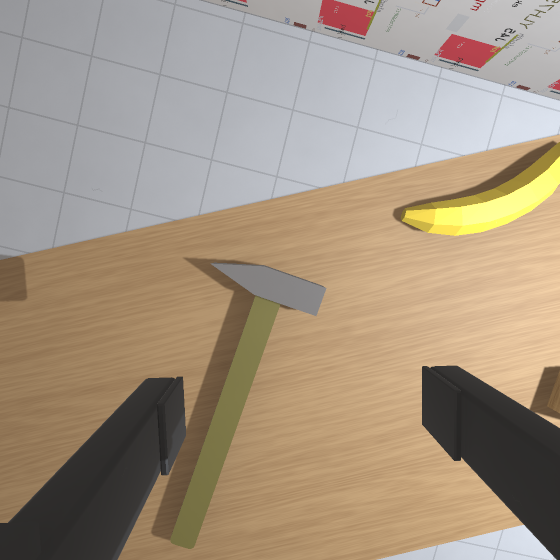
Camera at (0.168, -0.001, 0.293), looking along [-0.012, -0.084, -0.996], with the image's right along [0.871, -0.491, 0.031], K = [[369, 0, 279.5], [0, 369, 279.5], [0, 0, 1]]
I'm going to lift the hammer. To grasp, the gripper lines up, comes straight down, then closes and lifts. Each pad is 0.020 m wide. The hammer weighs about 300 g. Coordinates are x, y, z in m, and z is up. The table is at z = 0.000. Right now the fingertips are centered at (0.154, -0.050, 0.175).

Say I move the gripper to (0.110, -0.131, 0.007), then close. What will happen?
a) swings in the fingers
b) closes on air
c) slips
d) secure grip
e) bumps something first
e

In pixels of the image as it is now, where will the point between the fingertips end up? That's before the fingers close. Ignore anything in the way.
(285, 426)

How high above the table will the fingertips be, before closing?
0.007 m
